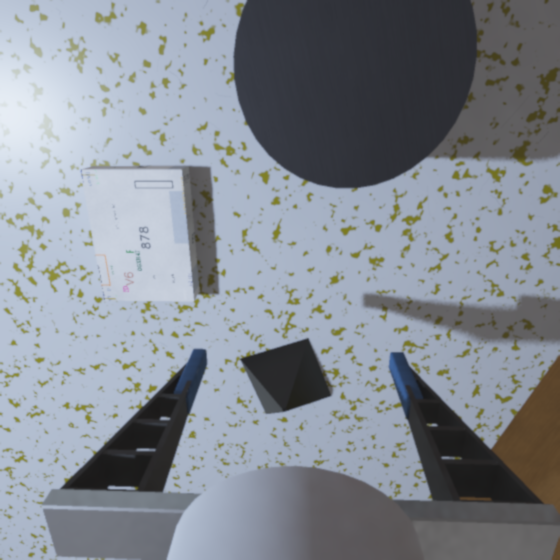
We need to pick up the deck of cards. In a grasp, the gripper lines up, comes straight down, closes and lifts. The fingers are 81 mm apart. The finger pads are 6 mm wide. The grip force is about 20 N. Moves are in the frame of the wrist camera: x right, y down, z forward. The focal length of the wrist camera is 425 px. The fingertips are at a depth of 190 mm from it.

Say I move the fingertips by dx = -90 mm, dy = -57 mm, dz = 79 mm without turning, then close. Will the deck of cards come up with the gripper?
Yes.
